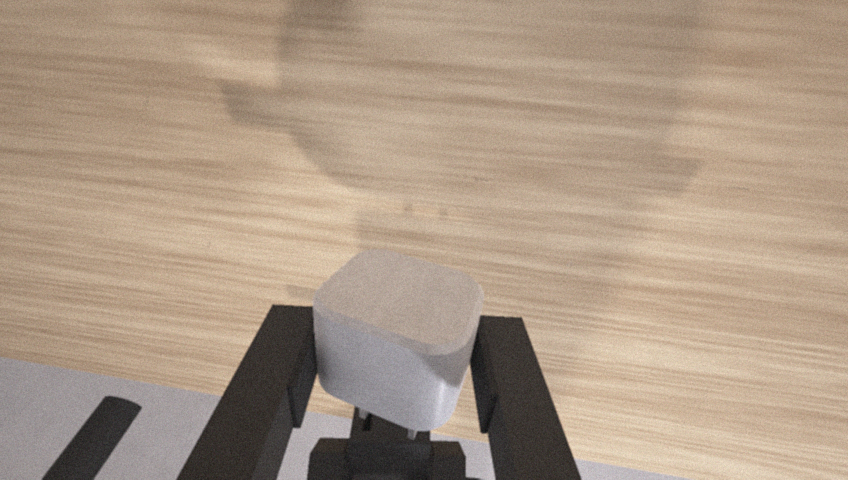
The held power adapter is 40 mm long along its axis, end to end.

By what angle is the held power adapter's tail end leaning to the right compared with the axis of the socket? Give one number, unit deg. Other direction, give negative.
1

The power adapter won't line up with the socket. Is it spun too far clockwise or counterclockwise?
It's spun 21° too far clockwise.

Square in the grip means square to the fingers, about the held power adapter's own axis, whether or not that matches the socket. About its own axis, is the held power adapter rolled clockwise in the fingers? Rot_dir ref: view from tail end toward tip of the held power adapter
Yes

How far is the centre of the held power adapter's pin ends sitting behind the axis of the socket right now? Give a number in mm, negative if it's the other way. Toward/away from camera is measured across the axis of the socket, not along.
-5.3

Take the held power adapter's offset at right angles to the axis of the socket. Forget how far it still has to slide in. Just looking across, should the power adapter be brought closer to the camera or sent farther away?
farther away

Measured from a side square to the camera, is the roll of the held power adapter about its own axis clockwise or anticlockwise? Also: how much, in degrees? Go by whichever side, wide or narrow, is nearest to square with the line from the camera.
Clockwise, 20°

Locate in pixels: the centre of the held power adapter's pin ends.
(391, 417)

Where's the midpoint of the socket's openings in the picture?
(391, 418)

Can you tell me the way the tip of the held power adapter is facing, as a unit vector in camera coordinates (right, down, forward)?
[-0.11, 0.87, 0.48]

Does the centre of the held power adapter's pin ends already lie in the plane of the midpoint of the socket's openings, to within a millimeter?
No

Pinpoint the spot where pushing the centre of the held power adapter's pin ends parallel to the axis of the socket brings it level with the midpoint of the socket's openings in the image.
(390, 437)
